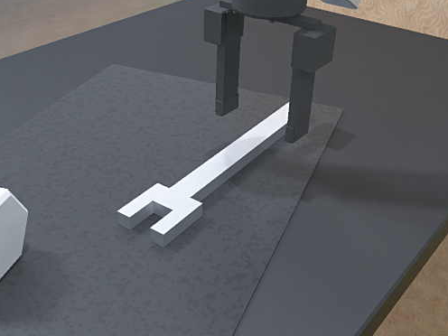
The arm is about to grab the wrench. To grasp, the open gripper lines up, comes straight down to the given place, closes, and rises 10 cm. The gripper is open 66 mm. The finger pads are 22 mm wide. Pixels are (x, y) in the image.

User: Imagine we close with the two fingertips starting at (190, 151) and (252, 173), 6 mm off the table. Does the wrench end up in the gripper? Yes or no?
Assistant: Yes
